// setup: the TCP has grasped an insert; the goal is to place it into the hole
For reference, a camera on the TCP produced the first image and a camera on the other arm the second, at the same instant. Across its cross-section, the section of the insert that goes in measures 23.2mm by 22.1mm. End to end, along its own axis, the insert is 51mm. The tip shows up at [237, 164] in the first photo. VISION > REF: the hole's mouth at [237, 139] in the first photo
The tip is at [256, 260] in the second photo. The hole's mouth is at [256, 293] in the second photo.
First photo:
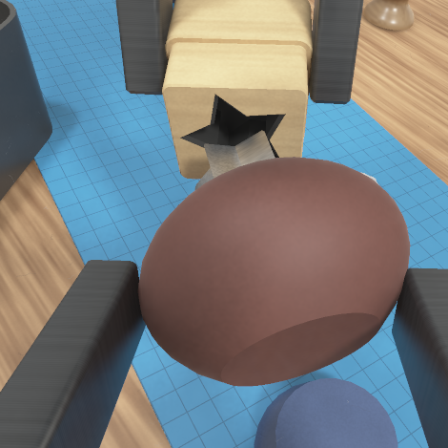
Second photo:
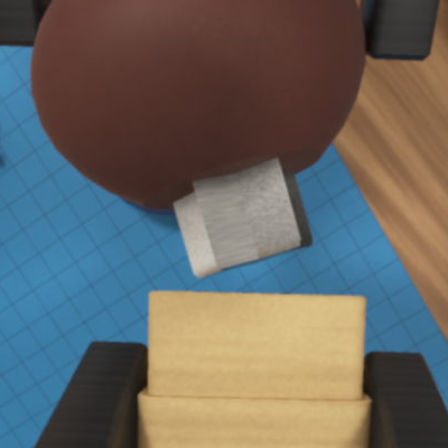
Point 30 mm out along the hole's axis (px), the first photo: [229, 239]
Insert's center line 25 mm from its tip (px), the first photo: [265, 246]
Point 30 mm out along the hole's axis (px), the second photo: [260, 117]
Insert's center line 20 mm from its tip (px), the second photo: [225, 151]
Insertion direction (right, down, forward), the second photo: [-0.03, 1.00, 0.08]
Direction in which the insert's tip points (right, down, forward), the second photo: [0.28, 0.96, 0.09]
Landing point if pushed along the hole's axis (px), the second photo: [255, 293]
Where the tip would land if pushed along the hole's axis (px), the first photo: [238, 147]
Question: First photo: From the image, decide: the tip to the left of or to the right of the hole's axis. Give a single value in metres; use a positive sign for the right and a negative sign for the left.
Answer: 0.0004
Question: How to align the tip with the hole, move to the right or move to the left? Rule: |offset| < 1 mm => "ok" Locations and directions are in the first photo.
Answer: ok
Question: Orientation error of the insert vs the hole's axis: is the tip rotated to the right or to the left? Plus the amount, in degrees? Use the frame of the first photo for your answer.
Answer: Left, 18 deg
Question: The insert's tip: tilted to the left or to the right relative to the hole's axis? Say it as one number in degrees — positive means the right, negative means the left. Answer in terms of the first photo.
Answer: -18
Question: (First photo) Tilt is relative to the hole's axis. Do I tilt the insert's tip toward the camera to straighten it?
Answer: Yes.
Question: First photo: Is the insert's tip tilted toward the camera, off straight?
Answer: No.
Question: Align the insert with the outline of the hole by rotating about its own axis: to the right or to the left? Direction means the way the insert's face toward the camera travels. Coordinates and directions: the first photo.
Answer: Right
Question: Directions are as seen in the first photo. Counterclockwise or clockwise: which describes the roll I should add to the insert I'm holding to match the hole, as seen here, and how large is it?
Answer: Clockwise, 21°.
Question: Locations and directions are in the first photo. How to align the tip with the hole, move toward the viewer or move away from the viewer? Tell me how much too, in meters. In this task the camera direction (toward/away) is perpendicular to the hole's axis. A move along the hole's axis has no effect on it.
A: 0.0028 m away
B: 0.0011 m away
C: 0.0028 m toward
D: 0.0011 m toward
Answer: C
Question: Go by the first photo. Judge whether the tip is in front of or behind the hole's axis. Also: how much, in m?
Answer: Behind, 0.0028 m
